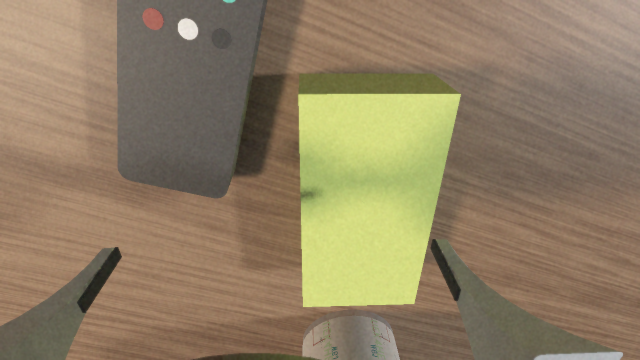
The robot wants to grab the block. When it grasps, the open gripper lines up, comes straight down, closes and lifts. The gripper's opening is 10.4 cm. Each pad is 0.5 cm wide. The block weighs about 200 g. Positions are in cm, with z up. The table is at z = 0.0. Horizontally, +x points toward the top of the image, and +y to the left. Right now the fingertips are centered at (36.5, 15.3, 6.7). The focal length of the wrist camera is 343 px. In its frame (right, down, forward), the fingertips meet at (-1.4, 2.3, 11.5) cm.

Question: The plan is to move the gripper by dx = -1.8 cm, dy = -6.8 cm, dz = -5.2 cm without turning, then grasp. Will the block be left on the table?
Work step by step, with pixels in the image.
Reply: Open fingertips: (319, 203) and (524, 199)
Their height above the table: 1.6 cm
Way in: a finger hits the block at (320, 226).
Answer: Yes.

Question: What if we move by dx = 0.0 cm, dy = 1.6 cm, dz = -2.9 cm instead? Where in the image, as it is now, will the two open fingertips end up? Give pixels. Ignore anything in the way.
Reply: (113, 203) and (371, 198)

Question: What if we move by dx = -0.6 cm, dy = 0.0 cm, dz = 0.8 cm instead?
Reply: (114, 281) and (435, 272)

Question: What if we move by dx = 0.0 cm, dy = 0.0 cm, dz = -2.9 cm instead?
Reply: (153, 202) and (408, 196)

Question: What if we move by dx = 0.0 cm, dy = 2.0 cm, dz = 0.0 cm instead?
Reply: (59, 253) and (373, 245)
